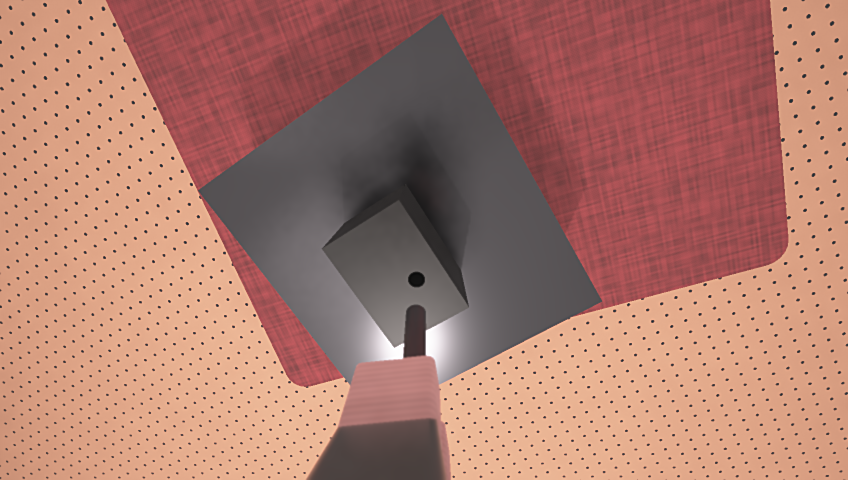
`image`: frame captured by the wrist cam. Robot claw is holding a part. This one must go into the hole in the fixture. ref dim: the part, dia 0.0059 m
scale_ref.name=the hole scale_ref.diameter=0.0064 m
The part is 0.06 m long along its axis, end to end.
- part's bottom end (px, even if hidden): (416, 312)
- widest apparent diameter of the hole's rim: 17 px
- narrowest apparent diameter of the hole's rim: 16 px
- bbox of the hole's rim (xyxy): [407, 271, 425, 287]
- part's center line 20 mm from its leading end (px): (414, 356)
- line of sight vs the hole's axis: 22°
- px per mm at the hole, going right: 2.7
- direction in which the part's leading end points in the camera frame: [0.03, -0.38, 0.92]
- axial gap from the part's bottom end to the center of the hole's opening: 30.2 mm
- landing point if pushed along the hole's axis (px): (418, 274)
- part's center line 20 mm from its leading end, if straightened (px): (413, 349)
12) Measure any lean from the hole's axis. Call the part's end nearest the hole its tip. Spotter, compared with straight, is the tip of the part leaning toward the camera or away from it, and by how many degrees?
Toward the camera, 6°
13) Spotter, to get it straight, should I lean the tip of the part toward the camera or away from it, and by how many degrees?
Away from the camera, 6°
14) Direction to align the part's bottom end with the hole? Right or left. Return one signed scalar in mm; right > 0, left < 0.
-0.7
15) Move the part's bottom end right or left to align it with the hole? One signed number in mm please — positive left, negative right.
0.7
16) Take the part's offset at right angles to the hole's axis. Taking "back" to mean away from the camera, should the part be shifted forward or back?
back
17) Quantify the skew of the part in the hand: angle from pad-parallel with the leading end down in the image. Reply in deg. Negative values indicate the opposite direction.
-6
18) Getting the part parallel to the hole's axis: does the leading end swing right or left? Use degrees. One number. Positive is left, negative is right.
-1
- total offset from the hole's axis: 2.2 mm
